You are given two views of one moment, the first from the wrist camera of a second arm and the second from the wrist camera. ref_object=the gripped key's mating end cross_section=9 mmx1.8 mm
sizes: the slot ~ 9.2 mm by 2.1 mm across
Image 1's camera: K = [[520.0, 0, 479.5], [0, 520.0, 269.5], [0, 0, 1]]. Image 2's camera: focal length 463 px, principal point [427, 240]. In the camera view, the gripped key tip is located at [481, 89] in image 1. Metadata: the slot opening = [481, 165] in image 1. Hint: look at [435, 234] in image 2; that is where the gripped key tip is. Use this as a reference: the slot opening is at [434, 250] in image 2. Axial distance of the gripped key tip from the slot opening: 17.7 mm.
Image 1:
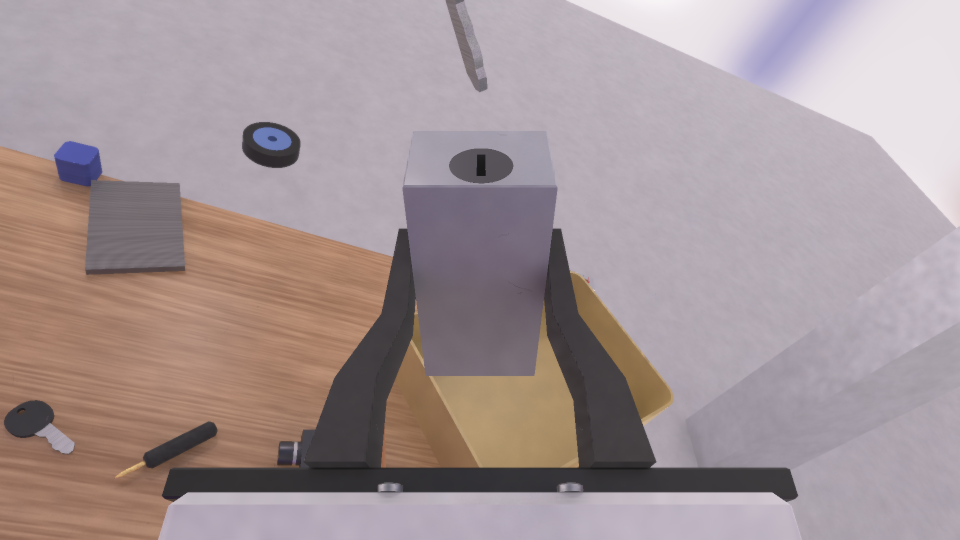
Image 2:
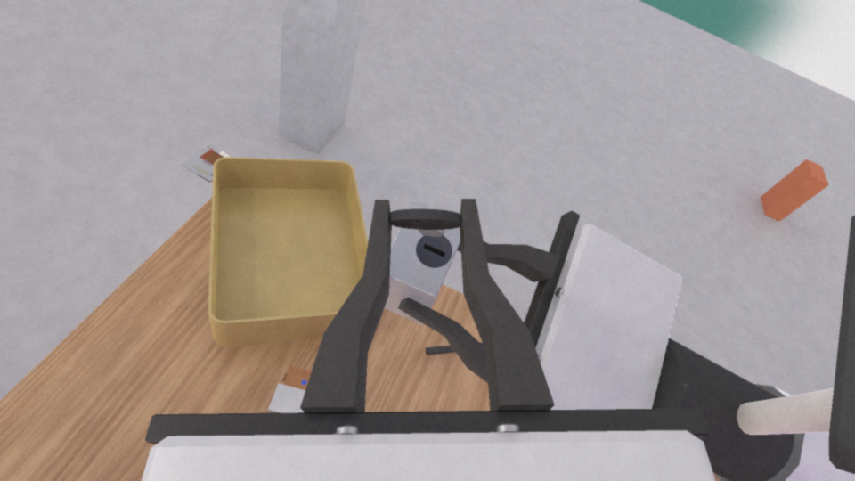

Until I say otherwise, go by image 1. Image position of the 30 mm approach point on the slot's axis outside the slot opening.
[481, 30]

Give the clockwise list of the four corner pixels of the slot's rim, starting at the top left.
[476, 154], [485, 154], [485, 176], [476, 176]

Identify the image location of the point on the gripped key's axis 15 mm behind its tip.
[460, 14]

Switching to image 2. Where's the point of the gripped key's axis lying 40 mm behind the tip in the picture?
[422, 216]

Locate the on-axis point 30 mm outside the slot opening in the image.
[443, 223]

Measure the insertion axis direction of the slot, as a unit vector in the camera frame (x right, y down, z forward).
[-0.09, 0.32, 0.94]

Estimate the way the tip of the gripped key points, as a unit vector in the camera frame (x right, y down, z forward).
[0.11, 0.11, 0.99]

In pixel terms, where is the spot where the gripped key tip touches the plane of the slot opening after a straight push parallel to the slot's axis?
[431, 248]

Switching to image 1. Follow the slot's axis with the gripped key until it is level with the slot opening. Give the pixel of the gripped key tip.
[481, 162]

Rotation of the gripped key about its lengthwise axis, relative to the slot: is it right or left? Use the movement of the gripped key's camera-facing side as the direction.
right

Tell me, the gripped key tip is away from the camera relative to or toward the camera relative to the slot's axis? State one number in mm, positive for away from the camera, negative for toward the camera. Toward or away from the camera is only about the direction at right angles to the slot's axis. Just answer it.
1.3

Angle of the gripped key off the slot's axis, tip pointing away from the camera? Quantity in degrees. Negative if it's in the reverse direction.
-6

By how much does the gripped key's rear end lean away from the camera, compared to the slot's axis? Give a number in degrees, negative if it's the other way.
6

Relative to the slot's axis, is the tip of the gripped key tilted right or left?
right

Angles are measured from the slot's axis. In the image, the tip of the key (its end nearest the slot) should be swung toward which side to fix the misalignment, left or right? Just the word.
left

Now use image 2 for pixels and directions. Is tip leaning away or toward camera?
away

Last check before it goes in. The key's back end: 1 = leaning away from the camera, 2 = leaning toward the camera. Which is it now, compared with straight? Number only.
2
